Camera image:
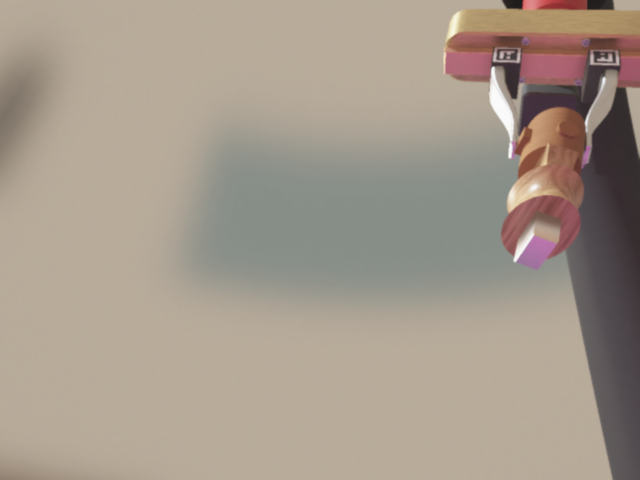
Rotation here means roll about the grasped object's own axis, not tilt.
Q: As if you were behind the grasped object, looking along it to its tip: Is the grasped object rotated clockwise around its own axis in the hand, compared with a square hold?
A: no

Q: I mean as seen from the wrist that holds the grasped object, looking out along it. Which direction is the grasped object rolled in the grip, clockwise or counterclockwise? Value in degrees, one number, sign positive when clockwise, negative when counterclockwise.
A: -17

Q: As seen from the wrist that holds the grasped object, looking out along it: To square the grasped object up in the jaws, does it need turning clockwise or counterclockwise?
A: clockwise
